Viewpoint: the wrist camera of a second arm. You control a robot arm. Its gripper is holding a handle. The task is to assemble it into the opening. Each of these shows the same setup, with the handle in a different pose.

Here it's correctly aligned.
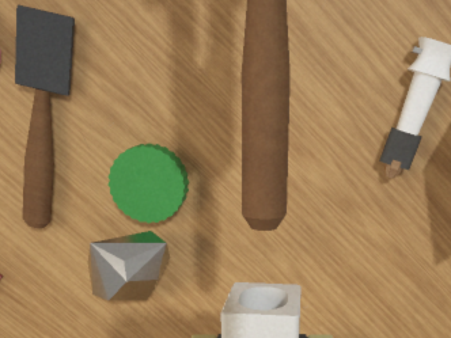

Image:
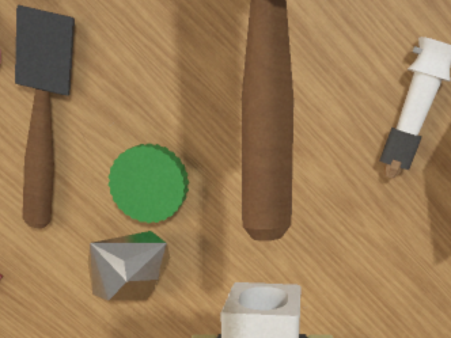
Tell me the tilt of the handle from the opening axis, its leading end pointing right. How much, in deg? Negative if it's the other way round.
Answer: 0
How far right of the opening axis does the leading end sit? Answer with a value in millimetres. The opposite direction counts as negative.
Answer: 0.8
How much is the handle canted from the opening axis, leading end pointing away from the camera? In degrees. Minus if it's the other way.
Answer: -4

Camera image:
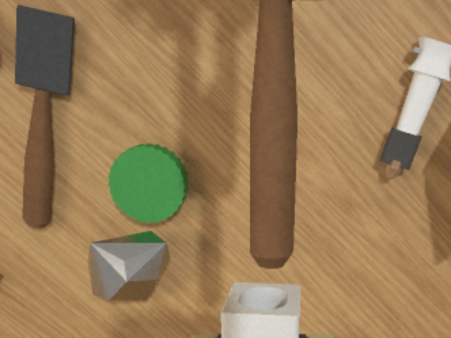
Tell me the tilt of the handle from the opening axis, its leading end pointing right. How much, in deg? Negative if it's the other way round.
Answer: 0
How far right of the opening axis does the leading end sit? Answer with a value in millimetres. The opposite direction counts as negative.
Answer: 2.2
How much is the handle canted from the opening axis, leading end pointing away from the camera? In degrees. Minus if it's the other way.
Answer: 0

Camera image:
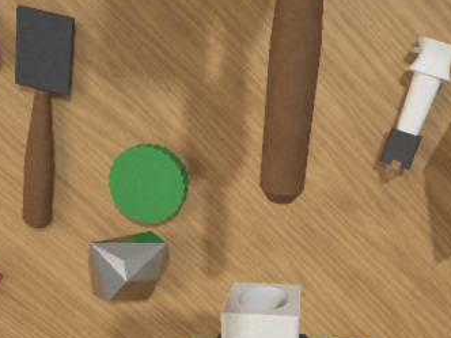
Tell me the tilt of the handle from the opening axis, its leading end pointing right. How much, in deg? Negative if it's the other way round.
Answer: -4
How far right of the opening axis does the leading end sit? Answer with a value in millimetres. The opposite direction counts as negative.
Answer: 4.5
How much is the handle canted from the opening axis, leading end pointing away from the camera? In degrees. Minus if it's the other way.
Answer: 14
